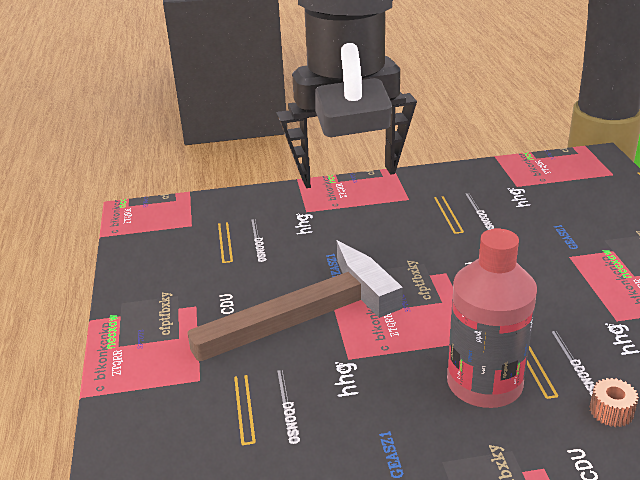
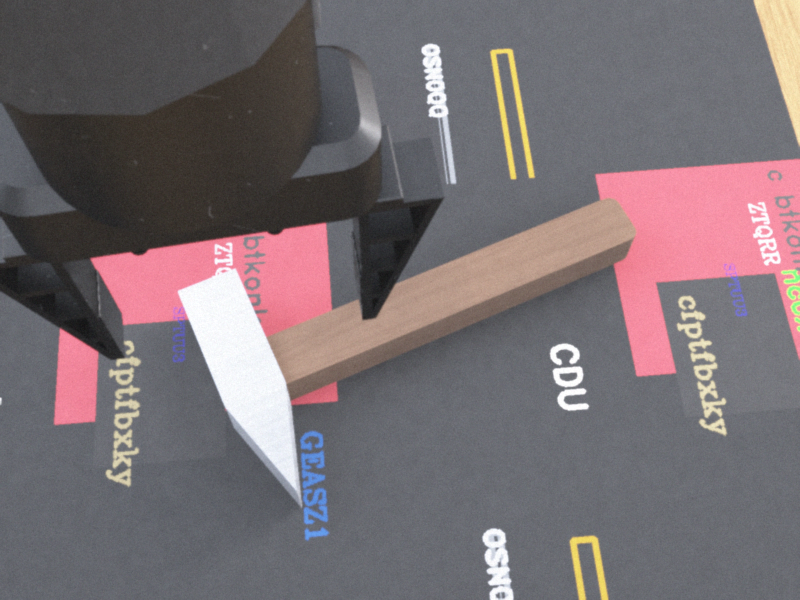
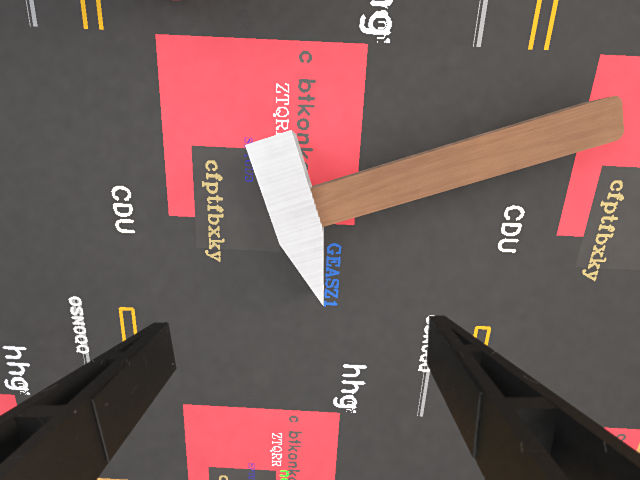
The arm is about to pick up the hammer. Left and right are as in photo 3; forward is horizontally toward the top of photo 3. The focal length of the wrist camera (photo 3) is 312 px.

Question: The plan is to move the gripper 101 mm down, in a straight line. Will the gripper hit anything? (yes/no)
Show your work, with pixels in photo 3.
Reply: Path of the gripper's tip: (298, 343) to (312, 248)
Height above the table: 117 mm to 15 mm
Nothing is in the way.
Answer: no
